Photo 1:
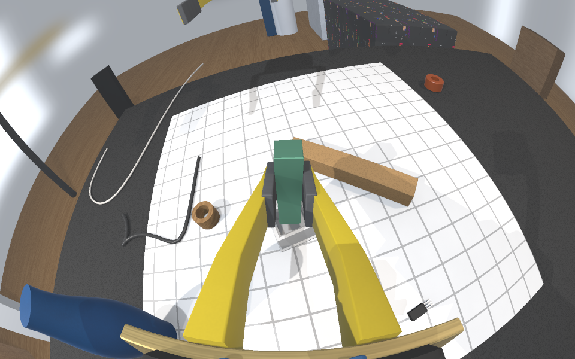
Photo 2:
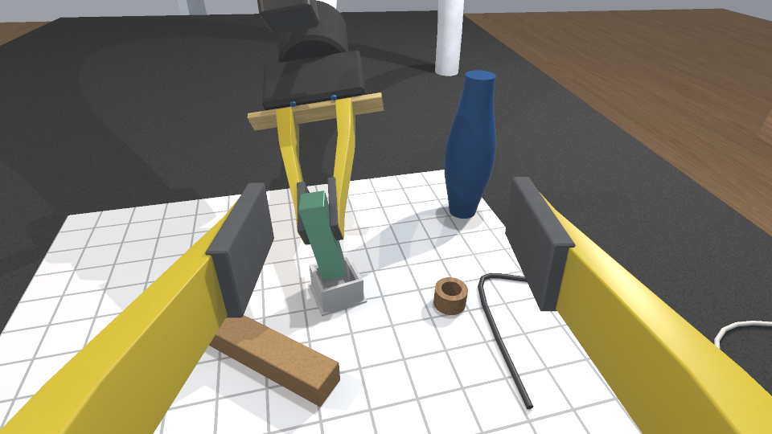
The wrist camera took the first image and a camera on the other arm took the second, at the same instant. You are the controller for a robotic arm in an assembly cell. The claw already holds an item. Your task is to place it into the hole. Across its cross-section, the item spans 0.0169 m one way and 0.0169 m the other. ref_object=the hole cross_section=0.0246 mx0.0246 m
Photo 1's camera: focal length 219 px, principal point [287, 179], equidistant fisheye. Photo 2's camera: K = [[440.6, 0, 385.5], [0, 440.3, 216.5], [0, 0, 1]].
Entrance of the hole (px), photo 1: [288, 216]
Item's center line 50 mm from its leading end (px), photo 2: [319, 223]
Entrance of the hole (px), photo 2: [335, 272]
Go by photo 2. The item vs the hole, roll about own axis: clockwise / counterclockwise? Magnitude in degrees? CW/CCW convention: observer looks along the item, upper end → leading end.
Clockwise, 20 degrees
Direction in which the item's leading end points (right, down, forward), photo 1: [0.02, 0.67, 0.75]
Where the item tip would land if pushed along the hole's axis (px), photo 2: [334, 272]
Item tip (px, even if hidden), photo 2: [334, 270]
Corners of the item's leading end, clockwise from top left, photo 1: [280, 207], [299, 207], [299, 223], [280, 223]
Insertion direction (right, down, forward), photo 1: [0.17, 0.58, 0.80]
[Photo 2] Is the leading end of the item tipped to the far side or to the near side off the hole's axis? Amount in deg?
Far side, 5 degrees
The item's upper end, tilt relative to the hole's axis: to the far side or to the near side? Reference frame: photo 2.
Near side
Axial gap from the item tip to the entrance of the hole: 2.1 mm
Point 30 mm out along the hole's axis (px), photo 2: [333, 242]
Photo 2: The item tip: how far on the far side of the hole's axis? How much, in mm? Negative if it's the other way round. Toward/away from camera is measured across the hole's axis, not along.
0.0
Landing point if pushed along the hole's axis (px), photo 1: [290, 216]
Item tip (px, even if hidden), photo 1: [289, 215]
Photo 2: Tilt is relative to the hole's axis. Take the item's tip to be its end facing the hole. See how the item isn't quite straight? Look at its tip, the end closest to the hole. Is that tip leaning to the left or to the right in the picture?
Right
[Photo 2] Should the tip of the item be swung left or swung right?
It should be swung left.
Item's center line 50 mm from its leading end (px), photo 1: [288, 173]
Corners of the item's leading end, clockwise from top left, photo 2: [324, 264], [344, 261], [344, 276], [323, 279]
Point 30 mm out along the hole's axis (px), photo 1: [282, 198]
